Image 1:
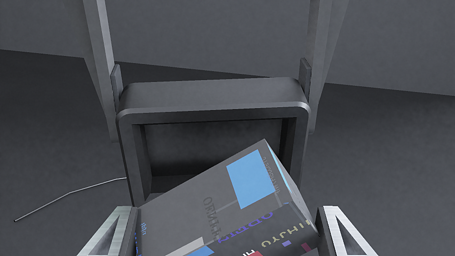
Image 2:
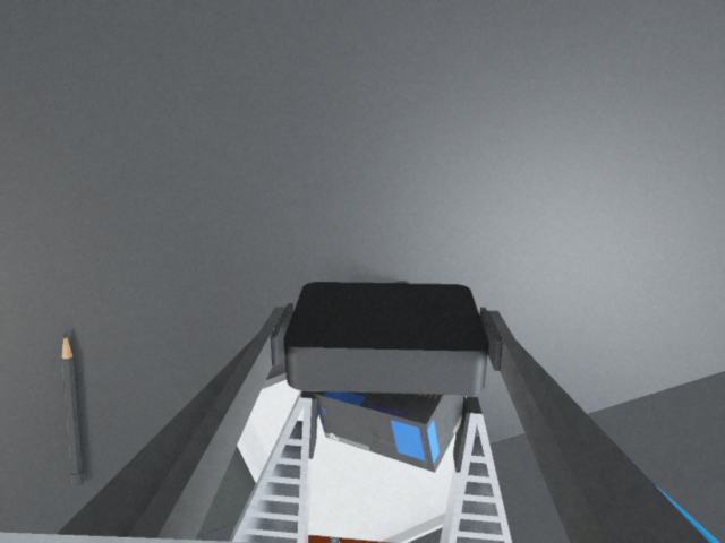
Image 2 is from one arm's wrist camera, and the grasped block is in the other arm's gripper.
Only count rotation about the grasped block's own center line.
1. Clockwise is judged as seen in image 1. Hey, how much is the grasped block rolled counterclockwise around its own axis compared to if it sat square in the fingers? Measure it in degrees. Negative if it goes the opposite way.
27

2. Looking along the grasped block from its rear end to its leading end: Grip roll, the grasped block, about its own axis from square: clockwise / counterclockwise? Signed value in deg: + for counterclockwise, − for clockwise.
27

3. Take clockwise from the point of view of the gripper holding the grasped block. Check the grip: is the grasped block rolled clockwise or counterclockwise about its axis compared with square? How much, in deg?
Counterclockwise, 27 degrees

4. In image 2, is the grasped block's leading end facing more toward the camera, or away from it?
Toward
